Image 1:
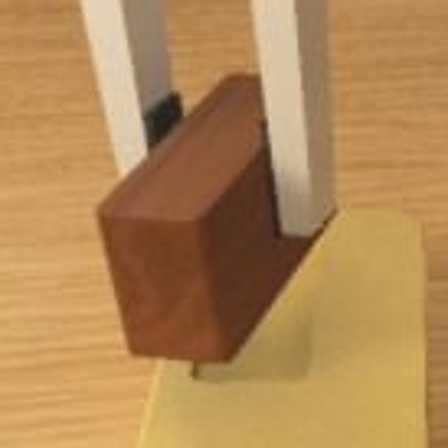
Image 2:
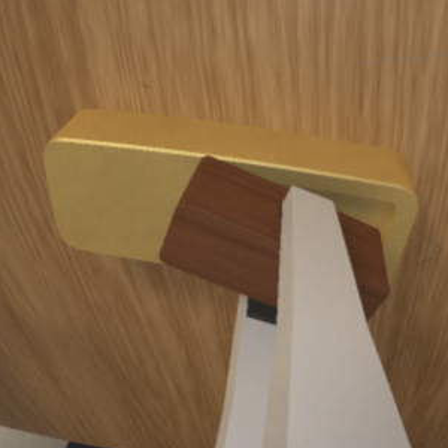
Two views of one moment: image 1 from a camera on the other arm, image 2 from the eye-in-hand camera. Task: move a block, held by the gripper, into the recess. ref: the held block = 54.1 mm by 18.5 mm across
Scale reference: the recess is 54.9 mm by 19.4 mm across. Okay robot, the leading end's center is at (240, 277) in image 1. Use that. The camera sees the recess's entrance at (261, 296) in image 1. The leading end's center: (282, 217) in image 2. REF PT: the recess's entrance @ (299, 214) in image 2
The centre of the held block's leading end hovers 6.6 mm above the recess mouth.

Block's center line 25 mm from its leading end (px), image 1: (216, 144)
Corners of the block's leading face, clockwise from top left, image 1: (248, 202), (341, 208), (230, 366), (123, 356)
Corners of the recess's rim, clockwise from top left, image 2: (208, 173), (398, 203), (381, 253), (206, 226)
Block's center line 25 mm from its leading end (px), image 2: (274, 273)
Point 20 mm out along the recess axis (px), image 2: (294, 259)
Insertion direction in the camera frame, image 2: [0.09, -0.65, 0.75]
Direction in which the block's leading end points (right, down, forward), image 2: [0.07, -0.59, 0.81]
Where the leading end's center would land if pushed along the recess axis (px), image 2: (284, 204)
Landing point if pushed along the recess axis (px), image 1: (243, 309)

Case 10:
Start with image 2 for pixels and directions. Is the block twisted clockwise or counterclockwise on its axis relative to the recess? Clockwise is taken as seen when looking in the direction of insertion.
Clockwise

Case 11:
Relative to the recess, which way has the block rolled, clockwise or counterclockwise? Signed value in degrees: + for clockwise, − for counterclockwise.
17

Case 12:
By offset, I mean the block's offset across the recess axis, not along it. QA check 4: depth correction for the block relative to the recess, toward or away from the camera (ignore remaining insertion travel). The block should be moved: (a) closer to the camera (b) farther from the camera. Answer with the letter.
b

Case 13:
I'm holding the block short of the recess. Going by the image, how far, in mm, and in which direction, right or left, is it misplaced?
4.5 mm, left

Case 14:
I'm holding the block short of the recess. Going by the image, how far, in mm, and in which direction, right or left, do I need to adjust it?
4.5 mm, right

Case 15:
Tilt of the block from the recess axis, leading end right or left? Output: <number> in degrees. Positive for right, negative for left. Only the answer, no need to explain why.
0

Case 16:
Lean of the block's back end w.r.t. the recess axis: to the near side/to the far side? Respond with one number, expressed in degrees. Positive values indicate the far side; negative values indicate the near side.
-5

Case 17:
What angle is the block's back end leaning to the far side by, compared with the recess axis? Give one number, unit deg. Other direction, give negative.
-5

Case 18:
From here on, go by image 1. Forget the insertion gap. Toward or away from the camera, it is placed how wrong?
Too much toward the camera

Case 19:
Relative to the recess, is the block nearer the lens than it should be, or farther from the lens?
Nearer
